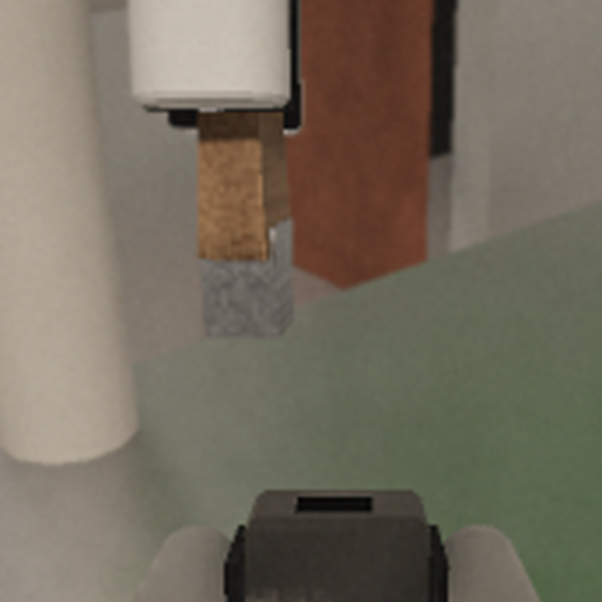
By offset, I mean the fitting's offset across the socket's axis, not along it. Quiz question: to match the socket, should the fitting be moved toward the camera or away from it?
Away from it

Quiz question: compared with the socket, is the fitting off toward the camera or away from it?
Toward it

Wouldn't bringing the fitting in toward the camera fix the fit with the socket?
No

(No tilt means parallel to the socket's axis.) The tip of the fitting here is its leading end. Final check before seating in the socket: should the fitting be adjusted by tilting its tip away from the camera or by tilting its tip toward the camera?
It should be adjusted by tilting its tip 9° toward the camera.

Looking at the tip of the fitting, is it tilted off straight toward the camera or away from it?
Away

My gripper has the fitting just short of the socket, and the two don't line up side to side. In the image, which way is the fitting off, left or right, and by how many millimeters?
Left, 9.9 mm

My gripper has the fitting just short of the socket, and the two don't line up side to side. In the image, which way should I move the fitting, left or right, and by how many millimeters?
Right, 9.9 mm

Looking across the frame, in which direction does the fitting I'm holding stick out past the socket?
To the left.
